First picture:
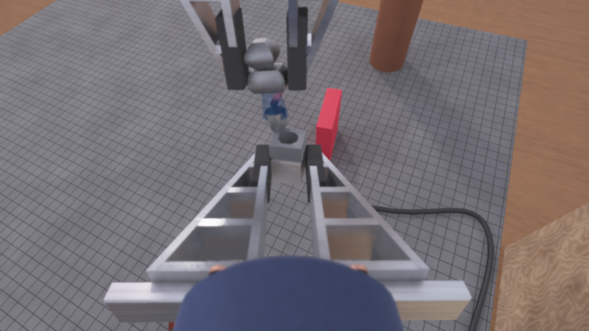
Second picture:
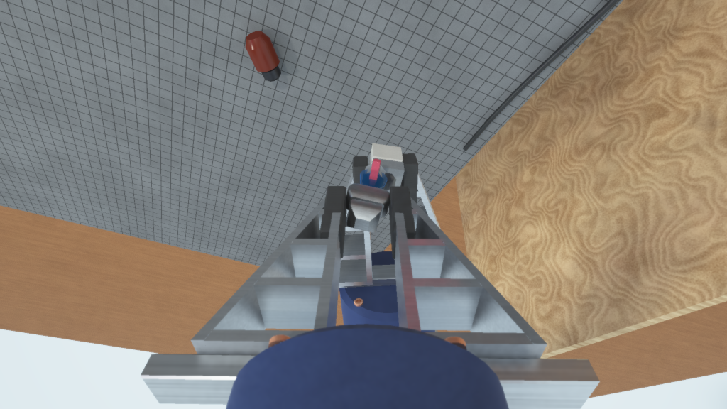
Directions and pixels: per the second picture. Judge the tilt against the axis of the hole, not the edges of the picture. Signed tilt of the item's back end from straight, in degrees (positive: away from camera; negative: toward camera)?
-1.7°
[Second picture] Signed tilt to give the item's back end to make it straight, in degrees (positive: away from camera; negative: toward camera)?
+1.7°
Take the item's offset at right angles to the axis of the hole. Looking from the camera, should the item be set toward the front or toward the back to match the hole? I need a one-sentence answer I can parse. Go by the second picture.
It should be set toward the back.
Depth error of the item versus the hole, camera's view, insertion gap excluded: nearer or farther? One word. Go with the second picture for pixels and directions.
nearer
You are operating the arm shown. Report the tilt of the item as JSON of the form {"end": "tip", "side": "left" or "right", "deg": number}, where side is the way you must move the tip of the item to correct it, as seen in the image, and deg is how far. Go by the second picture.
{"end": "tip", "side": "left", "deg": 7.7}
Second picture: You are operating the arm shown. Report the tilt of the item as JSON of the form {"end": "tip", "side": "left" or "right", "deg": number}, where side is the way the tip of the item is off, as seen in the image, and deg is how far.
{"end": "tip", "side": "right", "deg": 7.7}
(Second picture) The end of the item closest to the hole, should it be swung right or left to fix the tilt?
It should be swung left.
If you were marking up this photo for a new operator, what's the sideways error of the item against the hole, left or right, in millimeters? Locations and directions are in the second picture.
Left, 4 mm
